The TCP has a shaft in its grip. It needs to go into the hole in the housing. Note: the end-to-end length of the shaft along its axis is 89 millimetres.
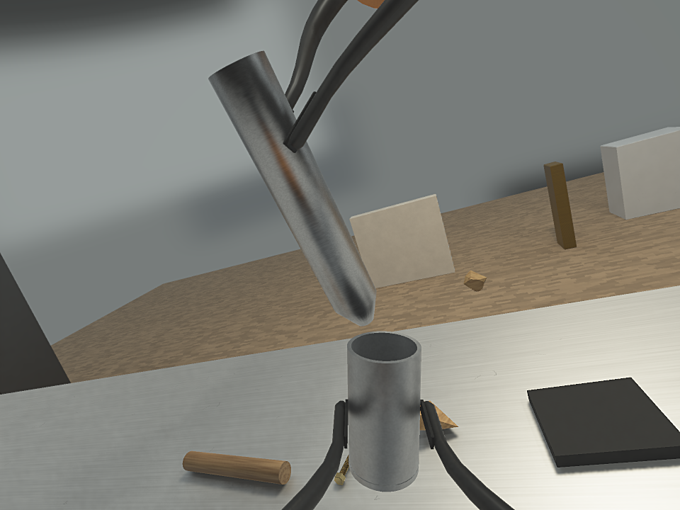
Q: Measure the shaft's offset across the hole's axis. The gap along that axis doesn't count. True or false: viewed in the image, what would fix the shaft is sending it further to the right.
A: True
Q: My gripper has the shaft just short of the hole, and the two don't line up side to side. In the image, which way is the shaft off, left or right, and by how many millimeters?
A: Left, 6.2 mm
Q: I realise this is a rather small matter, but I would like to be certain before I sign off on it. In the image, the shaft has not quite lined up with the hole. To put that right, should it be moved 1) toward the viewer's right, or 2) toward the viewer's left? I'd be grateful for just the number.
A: 1
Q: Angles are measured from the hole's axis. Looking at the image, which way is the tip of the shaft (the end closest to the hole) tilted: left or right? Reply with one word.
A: right
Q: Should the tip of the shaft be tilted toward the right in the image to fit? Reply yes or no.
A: no
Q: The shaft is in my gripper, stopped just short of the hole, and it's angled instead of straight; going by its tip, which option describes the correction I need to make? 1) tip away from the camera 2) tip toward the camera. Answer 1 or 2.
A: 2
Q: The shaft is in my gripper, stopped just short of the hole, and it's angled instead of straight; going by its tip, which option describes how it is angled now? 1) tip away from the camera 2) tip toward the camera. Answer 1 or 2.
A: 1
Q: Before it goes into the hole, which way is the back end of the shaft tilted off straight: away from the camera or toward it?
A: The back end is tilted 18° toward the camera.
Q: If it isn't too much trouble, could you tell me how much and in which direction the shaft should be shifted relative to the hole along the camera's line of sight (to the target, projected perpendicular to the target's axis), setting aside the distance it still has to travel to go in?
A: 15.4 mm toward the camera
